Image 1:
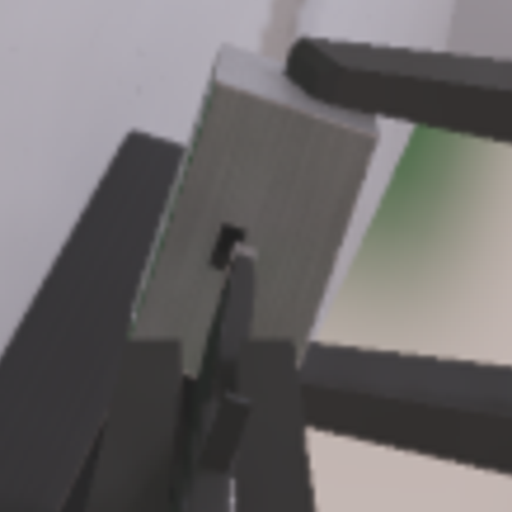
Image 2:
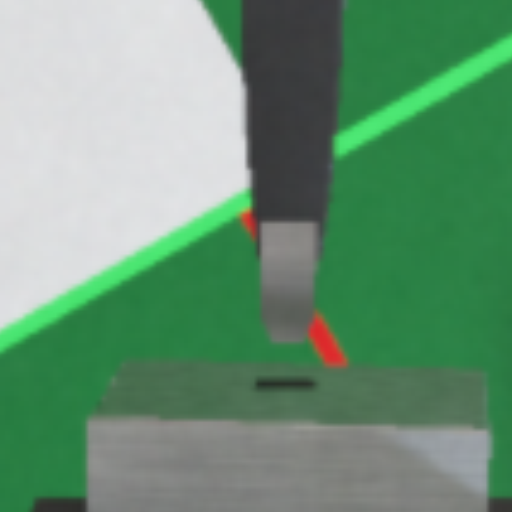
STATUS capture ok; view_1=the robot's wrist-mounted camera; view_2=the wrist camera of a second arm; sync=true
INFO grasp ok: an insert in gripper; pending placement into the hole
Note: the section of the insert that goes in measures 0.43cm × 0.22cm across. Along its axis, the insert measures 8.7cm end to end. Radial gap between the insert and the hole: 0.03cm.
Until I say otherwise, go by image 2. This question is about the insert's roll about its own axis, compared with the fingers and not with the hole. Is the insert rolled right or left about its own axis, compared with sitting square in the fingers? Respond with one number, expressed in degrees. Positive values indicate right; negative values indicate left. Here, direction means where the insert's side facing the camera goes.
-19.3
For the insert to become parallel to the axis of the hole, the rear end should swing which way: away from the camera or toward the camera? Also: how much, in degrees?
1.6° toward
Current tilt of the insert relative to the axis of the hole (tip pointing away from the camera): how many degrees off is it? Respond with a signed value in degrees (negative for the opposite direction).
-1.6
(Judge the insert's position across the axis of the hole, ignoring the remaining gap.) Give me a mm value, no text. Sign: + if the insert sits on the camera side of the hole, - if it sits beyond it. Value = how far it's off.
1.2
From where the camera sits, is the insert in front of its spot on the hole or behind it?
in front
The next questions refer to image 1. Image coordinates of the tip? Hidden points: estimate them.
(239, 260)
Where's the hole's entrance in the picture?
(228, 248)
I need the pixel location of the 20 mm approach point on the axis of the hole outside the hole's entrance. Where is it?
(222, 306)
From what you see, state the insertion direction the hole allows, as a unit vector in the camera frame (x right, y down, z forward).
[-0.01, -0.12, 0.99]
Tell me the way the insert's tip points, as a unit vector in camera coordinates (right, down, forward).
[0.02, -0.11, 0.99]
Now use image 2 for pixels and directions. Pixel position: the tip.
(288, 341)
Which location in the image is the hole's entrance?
(285, 384)
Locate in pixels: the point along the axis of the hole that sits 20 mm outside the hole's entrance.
(289, 138)
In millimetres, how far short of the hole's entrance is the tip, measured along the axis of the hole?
3.9 mm
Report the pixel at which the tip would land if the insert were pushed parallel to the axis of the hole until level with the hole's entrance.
(287, 388)
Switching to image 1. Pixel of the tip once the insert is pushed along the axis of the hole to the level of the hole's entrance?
(240, 250)
